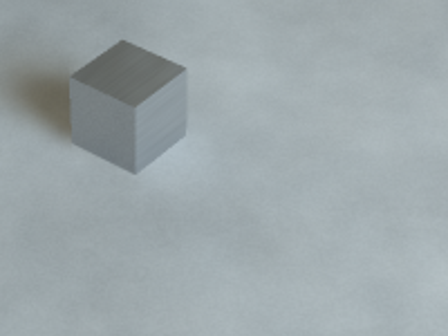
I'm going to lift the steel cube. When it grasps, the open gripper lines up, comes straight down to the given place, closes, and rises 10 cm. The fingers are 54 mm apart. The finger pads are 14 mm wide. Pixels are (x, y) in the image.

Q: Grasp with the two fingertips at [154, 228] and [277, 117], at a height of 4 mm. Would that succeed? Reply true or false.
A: false
